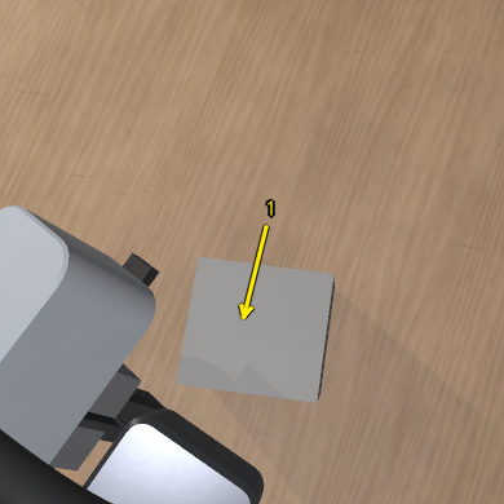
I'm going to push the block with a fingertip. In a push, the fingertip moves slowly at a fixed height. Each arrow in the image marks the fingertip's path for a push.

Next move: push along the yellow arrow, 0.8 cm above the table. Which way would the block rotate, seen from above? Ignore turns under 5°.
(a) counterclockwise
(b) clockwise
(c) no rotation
a
